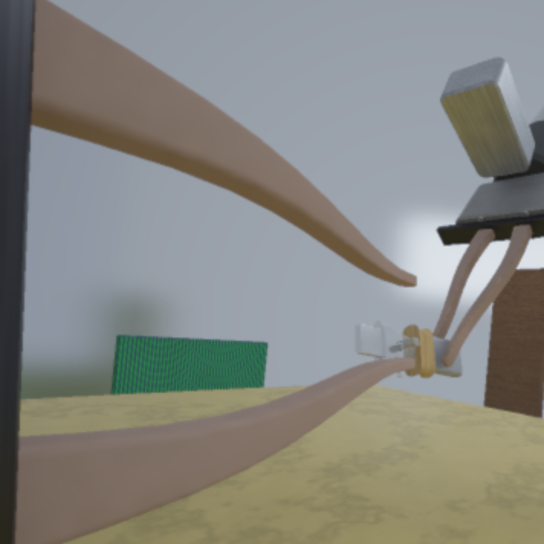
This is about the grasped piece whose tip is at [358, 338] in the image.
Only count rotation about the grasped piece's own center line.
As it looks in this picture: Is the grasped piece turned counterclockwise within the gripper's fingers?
Yes
